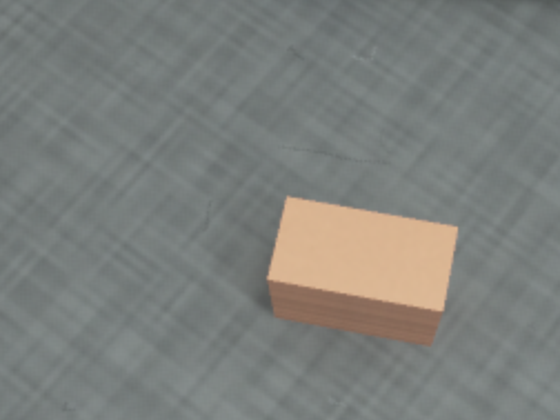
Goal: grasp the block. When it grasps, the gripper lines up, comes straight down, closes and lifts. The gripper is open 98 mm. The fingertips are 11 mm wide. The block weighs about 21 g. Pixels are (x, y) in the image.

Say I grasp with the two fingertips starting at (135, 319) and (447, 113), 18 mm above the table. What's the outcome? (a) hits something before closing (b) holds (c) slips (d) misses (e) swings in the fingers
c
